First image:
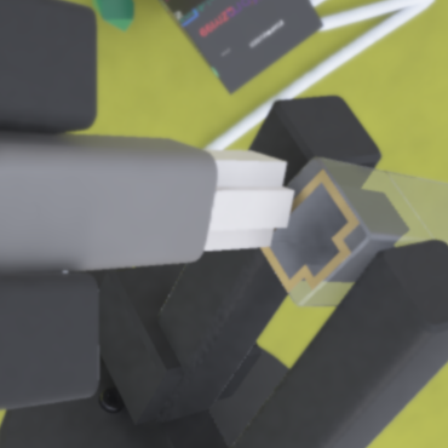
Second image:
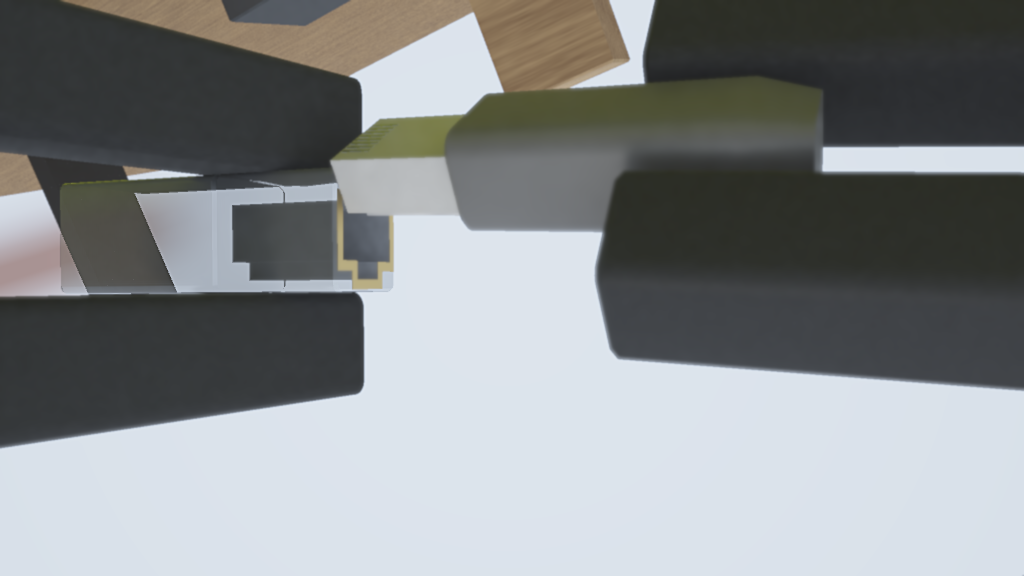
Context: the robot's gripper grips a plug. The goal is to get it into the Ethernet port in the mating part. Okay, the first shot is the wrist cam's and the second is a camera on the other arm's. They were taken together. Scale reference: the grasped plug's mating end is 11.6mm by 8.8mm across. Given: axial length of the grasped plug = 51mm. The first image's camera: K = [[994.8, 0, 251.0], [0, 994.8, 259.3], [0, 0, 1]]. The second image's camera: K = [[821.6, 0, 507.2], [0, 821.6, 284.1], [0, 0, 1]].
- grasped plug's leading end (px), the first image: (261, 198)
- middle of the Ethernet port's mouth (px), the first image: (305, 231)
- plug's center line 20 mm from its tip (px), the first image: (150, 199)
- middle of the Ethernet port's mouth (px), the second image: (367, 233)
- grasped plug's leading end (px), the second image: (362, 164)
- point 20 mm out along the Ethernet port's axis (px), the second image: (524, 228)
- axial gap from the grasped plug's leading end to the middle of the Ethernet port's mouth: 0.8 mm
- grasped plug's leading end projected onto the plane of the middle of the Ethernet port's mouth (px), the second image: (356, 164)
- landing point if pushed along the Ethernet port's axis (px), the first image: (265, 198)
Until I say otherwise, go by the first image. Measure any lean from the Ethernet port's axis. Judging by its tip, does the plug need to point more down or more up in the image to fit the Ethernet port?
down
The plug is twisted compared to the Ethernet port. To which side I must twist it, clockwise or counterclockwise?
Clockwise
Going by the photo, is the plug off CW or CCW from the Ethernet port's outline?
It's off 34° CCW.
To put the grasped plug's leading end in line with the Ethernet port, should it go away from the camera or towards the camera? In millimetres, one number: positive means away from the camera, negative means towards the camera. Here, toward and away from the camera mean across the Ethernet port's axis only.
-7.5
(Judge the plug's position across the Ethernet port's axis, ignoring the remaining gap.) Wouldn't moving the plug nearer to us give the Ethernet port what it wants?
Yes
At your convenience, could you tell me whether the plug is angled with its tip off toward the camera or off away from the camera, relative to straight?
Toward
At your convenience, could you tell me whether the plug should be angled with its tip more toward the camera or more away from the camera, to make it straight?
Away
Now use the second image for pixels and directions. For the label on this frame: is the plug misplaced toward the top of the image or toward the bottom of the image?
Top
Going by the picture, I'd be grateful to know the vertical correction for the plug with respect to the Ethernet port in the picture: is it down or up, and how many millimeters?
Down, 8.2 mm
